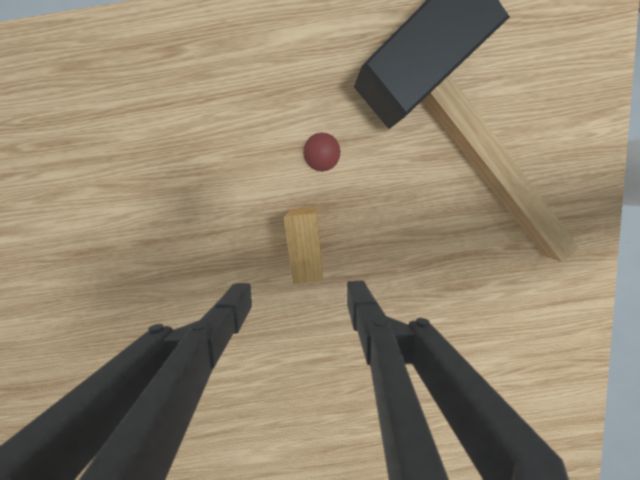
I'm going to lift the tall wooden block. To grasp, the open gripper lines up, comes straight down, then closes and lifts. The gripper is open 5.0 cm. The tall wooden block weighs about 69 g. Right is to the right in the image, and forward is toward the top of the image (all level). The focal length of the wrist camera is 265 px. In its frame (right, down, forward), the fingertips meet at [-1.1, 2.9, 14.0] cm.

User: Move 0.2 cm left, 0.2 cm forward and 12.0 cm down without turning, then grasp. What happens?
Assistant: It's held firmly, and lifts cleanly.

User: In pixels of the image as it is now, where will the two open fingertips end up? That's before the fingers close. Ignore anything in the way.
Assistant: [279, 242] and [331, 241]

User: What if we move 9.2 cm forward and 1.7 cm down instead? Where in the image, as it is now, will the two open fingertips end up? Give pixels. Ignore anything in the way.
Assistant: [250, 115] and [346, 113]

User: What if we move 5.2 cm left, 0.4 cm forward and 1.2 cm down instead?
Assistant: [163, 280] and [252, 278]

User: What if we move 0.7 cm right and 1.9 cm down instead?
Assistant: [271, 282] and [355, 280]

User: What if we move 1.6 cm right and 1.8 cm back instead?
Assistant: [283, 325] and [375, 323]
